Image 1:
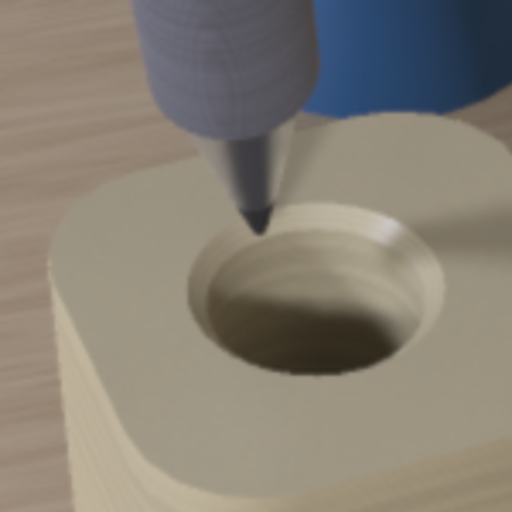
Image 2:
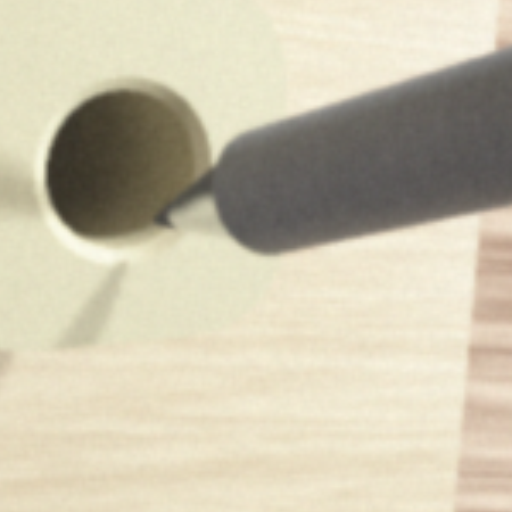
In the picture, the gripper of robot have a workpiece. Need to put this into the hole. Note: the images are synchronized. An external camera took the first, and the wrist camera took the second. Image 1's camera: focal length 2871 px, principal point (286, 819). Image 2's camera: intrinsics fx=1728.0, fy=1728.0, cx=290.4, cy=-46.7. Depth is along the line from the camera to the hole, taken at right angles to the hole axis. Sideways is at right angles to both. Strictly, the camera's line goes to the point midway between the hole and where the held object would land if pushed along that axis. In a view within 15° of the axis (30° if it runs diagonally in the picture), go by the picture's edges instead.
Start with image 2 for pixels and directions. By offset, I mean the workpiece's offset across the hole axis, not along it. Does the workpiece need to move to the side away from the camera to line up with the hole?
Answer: No
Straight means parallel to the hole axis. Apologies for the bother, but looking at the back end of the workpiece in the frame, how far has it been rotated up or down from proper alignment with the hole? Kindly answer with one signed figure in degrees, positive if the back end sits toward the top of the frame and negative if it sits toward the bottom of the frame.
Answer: +17°
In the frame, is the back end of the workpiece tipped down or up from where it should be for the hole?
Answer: up
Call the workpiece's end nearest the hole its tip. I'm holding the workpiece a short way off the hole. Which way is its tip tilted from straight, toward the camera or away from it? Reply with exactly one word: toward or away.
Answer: toward
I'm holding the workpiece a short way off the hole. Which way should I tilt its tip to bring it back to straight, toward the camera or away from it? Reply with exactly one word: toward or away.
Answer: away
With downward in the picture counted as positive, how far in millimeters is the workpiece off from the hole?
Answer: +3.9 mm
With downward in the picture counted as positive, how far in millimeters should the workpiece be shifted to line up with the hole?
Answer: -3.9 mm
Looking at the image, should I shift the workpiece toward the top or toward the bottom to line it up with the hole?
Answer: Shift it toward the top of the image.
